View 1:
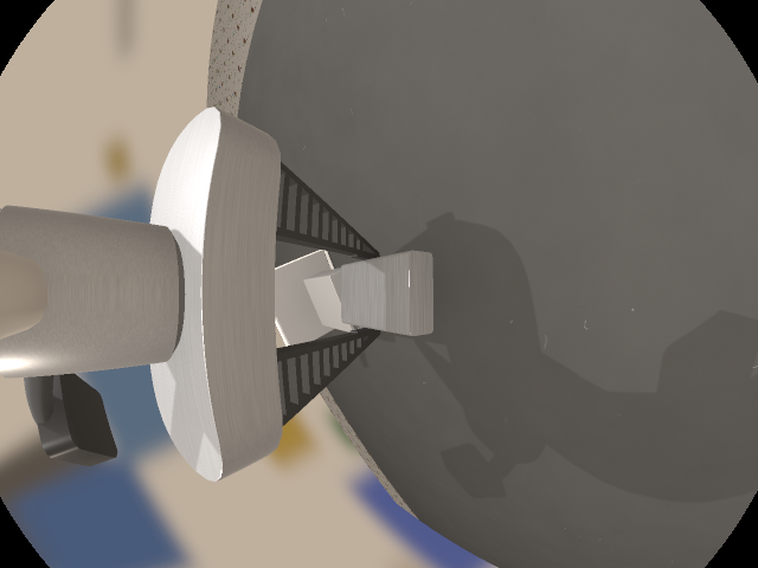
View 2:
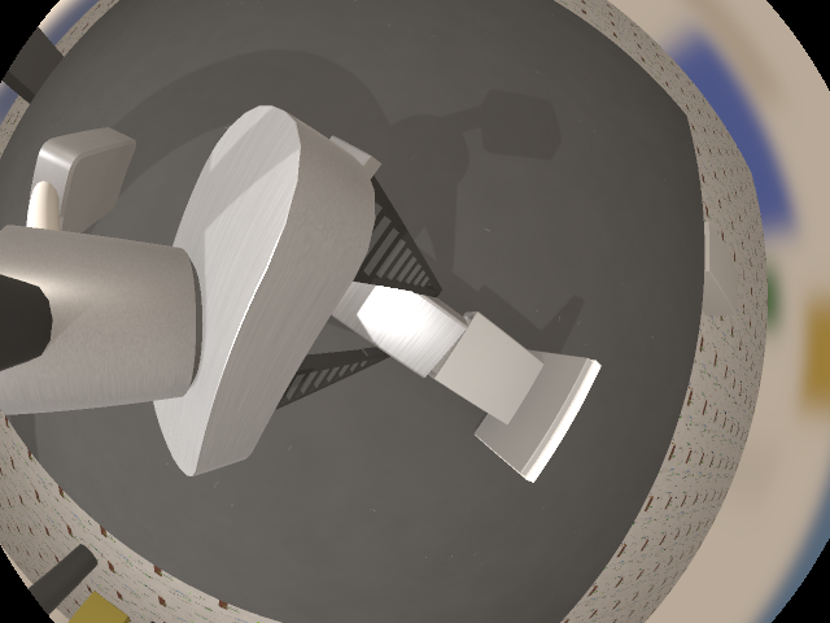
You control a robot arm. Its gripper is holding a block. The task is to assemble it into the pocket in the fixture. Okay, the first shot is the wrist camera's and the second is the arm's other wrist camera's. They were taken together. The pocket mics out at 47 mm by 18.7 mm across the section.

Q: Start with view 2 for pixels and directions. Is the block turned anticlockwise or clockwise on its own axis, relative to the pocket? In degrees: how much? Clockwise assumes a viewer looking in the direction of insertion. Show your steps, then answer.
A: Across its leading end, its midline runs from (423, 372) to (466, 321)
Matched to the pocket, that would run from (425, 377) to (463, 319)
So it's rolled about 24° clockwise
Answer: 24° clockwise
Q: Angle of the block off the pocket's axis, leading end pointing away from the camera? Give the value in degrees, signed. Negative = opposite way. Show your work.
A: If it were straight, the block would be seen about 73° from end-on
It's seen about 73° from end-on
Its rear end leans 73 - 73 = 0°
Answer: 0
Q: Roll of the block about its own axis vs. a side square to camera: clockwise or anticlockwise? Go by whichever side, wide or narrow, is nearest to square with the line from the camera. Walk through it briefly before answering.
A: Across its leading end, its midline runs from (423, 372) to (466, 321)
Square to the camera, that would run from (424, 376) to (464, 319)
So it's rolled about 18° clockwise
Answer: Clockwise
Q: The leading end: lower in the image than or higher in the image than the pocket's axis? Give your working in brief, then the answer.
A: Leading end at (444, 348), pocket at (451, 343)
Gap along the axis ≈ 2.2 mm
Pushed straight in, it lands at (447, 350)
Its miss has a component of 7.8 px toward the bottom of the picture
Scale that way ≈ 1.5 px/mm
Offset = 7.8 / 1.5 = 5.2 mm
Answer: Lower
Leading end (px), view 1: (351, 294)
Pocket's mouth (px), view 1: (353, 299)
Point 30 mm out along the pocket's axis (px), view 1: (373, 300)
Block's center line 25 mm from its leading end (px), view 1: (367, 293)
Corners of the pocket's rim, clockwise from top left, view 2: (464, 314), (474, 314), (435, 375), (428, 370)
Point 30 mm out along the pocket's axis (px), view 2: (414, 317)
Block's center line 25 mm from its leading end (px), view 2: (414, 327)
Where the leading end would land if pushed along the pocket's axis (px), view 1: (349, 294)
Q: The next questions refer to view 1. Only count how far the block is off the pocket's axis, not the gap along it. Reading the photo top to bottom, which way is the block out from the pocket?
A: Toward the top
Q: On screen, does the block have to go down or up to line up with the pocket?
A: Down
